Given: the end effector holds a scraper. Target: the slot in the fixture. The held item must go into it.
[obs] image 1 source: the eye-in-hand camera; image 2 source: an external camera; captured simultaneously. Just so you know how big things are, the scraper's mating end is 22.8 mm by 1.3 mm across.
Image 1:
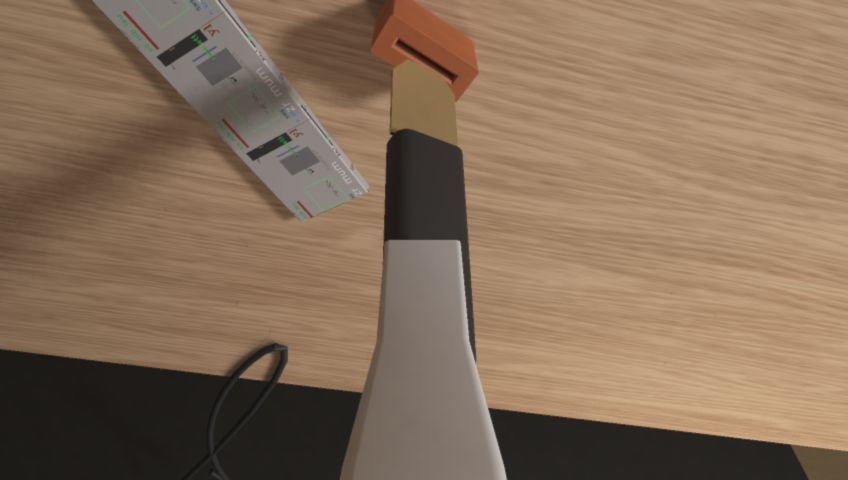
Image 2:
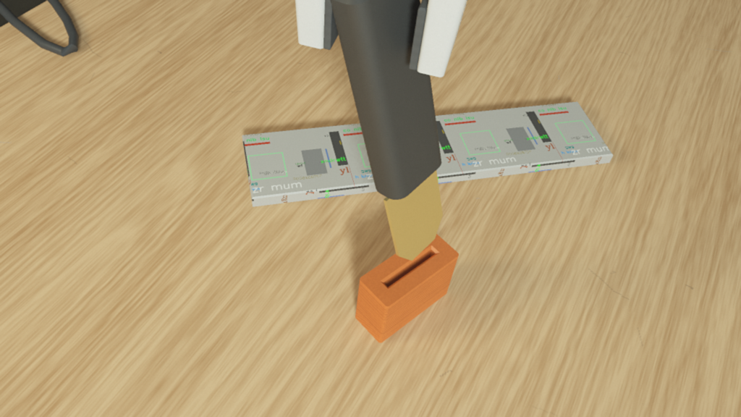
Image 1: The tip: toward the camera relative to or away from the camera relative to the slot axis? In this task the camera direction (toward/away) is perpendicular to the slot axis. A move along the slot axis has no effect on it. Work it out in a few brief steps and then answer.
Image 1: tip at (423, 67), slot at (425, 61)
Image 2: tip at (422, 249), slot at (410, 266)
Let g be the gap along the axis, d the offset away from image 1's camera, and s the offset to the right in image 1
s ≈ -0.8 mm
In image 1 it looks 1.7 mm out along the axis: 0.41 g + 0.91 d = 1.7
In image 2 it looks 6.8 mm out along the axis: 0.59 g + 0.03 d - 0.81 s = 6.8
Solving: g = 10.6 mm, d = -2.9 mm
Answer: toward
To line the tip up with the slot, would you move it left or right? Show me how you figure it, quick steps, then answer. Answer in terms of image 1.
Tip at (423, 67), slot at (425, 61)
Gap along the axis ≈ 10.6 mm
Pushed straight in, it lands at (423, 53)
Its miss has a component of 2.2 px left
Scale that way ≈ 2.86 px/mm
Offset = 2.2 / 2.86 = 0.8 mm
Answer: right
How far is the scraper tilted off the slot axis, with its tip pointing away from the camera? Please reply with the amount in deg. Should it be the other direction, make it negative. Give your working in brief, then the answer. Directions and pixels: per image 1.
If it were straight, the scraper would be seen about 25° from end-on
It's seen about 40° from end-on
Its back end leans 40 - 25 = 15° away from the camera, so its tip points toward the camera
Answer: -15
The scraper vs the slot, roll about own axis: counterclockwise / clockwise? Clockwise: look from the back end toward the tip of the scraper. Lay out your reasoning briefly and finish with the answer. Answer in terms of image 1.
Across its tip, its midline runs from (407, 60) to (439, 73)
Matched to the slot, that would run from (407, 58) to (438, 74)
So it's rolled about 5° counterclockwise
Answer: counterclockwise
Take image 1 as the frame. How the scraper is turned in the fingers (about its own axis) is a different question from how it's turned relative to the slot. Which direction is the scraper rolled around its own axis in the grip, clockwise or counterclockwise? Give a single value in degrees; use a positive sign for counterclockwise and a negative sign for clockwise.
-29
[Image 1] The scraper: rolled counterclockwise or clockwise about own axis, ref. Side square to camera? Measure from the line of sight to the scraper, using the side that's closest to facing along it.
clockwise
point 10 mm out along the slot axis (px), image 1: (425, 74)
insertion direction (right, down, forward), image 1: [0.00, -0.68, 0.73]
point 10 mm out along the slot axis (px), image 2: (414, 249)
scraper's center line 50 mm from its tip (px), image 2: (402, 140)
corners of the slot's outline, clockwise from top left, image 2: (383, 281), (431, 247), (436, 252), (388, 285)
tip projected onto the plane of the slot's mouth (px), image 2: (418, 266)
